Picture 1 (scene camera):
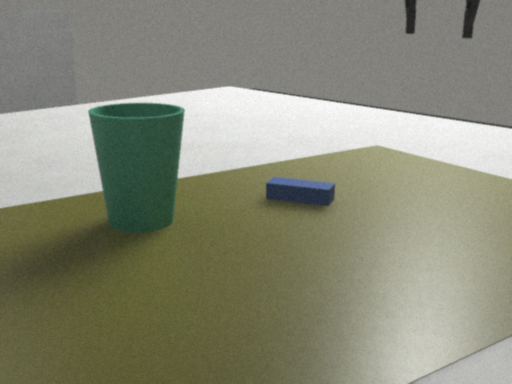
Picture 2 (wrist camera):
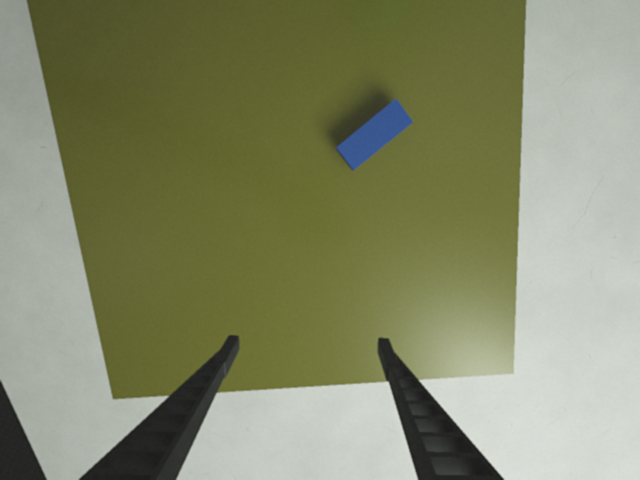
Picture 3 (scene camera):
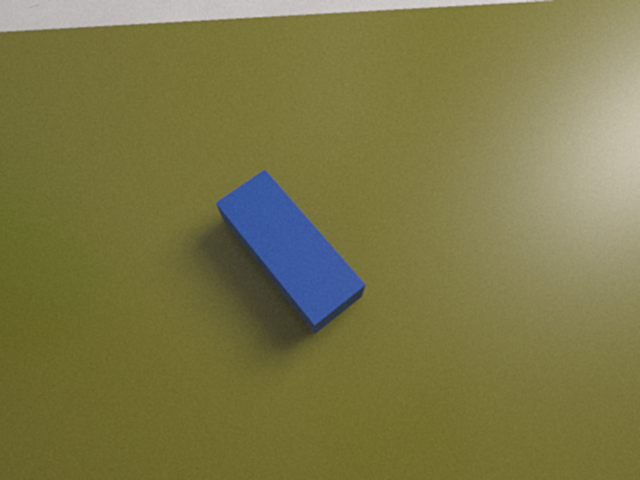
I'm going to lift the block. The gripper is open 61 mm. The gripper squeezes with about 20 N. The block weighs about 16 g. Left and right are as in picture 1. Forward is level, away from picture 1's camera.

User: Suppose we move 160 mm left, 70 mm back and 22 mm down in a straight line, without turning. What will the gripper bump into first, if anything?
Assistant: Nothing
